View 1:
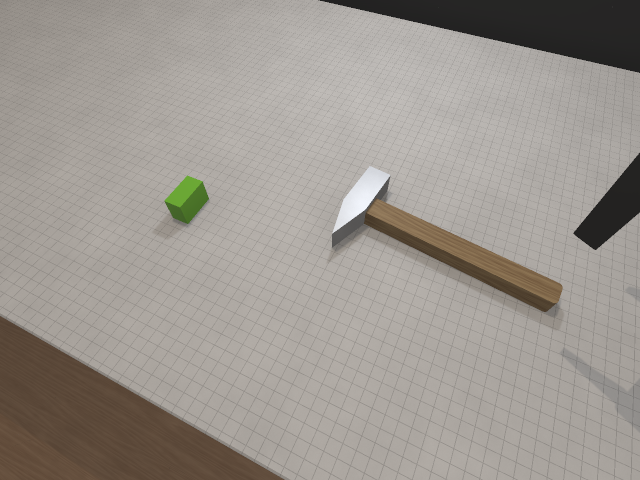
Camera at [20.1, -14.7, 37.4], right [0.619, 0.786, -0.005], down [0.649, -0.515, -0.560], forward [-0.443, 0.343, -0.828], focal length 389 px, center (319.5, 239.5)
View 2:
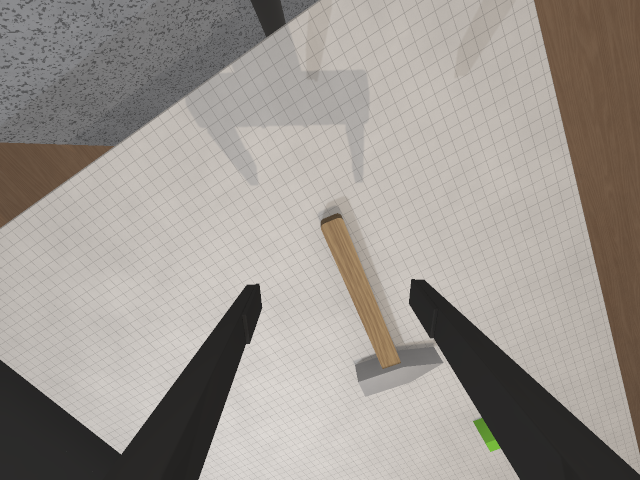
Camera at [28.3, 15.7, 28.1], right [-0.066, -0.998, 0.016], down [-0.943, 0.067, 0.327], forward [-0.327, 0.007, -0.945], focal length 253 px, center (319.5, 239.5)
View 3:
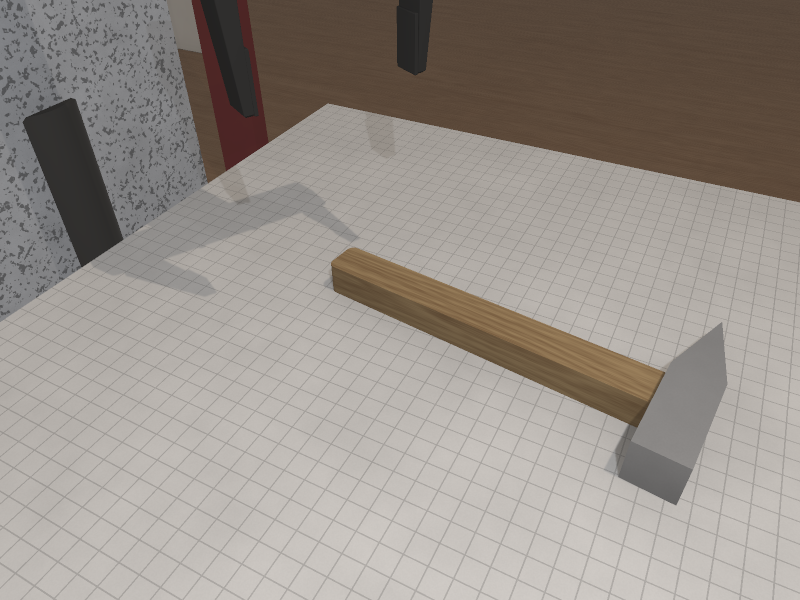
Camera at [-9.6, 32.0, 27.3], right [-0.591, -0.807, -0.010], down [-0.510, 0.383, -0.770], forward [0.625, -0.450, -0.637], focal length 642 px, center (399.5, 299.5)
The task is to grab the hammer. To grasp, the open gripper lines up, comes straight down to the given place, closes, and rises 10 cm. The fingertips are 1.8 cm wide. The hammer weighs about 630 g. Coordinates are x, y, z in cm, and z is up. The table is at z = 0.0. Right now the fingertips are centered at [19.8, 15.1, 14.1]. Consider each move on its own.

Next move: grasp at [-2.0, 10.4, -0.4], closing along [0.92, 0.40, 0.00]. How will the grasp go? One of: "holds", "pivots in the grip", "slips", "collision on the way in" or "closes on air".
collision on the way in

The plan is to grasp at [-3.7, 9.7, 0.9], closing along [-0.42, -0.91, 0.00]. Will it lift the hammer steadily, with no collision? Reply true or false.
false

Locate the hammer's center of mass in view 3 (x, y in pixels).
[654, 401]
